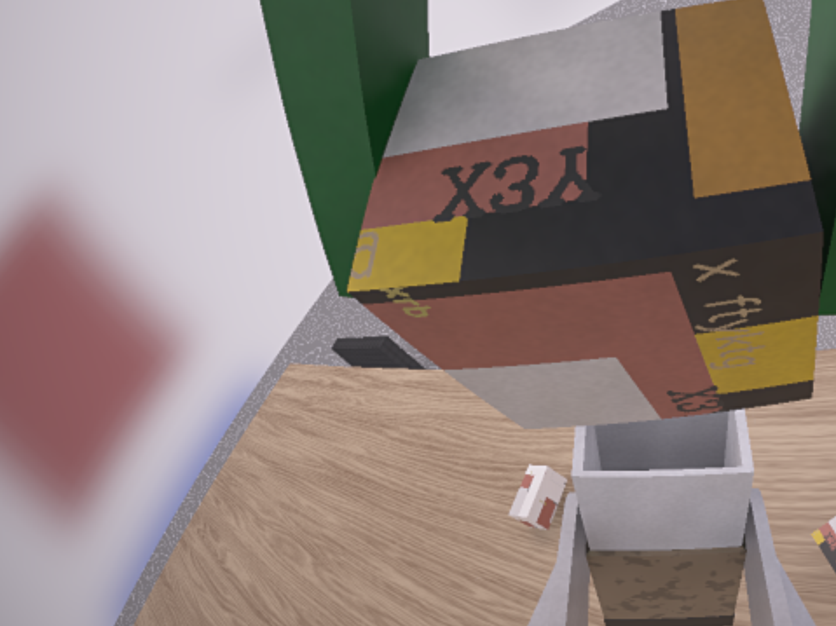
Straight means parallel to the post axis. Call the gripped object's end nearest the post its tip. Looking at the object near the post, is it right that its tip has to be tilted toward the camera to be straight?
Yes
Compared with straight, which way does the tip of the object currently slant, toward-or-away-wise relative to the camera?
Away from the camera
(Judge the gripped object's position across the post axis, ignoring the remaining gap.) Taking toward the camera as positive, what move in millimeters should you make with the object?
-9.0 mm
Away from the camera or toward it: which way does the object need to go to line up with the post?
away
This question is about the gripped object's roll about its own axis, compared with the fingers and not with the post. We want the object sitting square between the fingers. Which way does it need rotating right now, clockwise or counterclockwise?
It needs rotating clockwise, by 3.1°.
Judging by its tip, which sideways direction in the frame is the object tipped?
Right
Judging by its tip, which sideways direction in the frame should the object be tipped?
Left
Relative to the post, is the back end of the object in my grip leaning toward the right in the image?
No
